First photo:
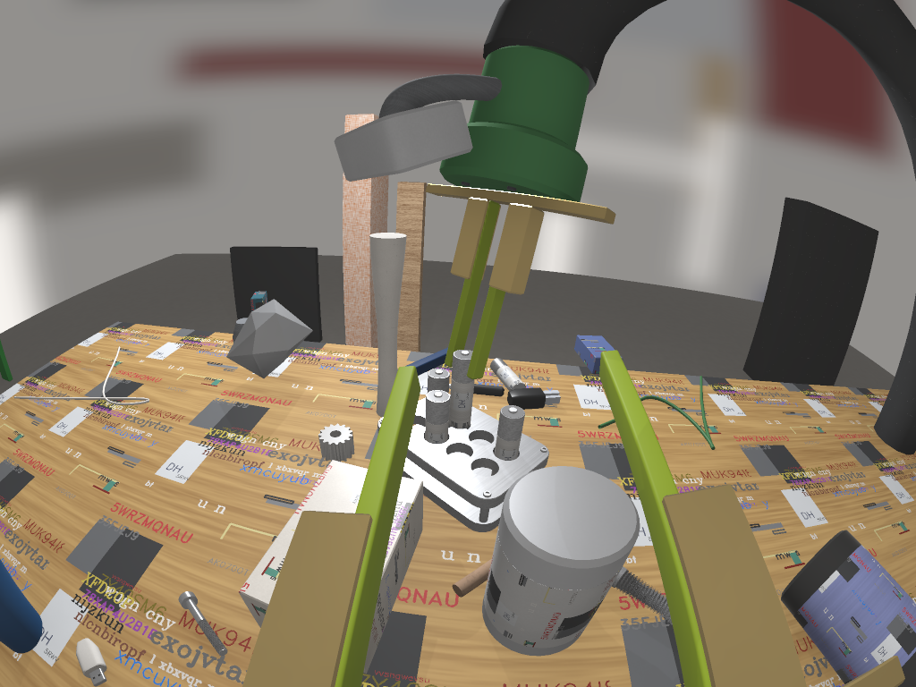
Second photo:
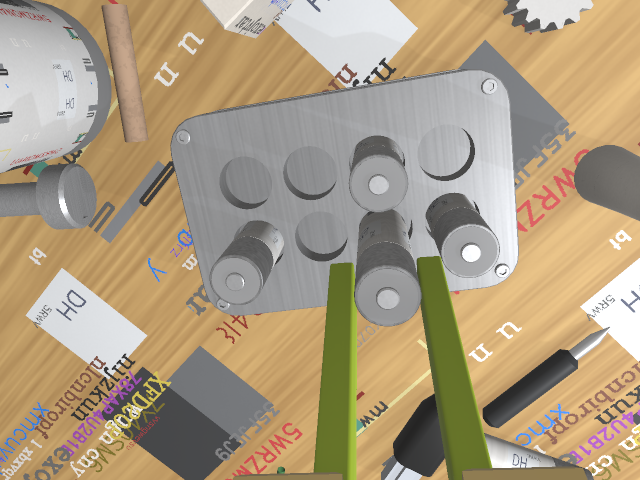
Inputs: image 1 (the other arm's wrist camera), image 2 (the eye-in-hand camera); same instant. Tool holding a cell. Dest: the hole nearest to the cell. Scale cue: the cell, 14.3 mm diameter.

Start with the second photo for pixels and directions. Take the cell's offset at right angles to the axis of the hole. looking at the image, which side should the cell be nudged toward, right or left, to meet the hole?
right
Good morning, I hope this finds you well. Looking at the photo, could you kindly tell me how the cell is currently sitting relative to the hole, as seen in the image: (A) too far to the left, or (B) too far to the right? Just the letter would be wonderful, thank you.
A
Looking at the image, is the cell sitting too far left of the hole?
Yes
